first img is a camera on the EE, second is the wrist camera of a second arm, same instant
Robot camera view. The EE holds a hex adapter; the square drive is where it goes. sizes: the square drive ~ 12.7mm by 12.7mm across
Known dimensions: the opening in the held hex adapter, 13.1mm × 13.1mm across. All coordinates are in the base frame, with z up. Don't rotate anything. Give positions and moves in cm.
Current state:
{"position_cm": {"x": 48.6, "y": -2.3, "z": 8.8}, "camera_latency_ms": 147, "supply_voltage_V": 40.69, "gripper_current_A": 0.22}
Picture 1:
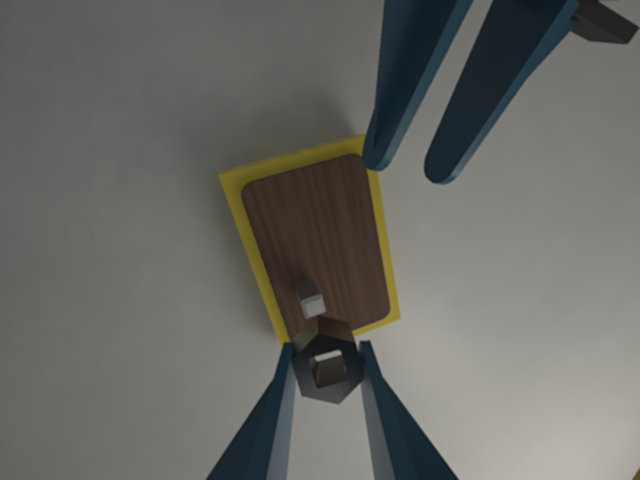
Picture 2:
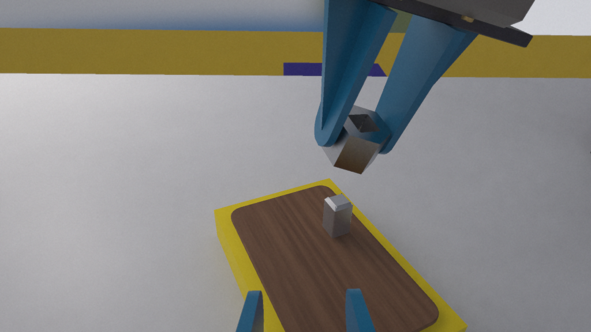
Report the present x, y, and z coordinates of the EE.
{"x": 48.6, "y": -2.3, "z": 8.8}

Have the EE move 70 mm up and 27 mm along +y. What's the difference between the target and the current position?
{"x": 0.0, "y": 2.7, "z": 7.0}
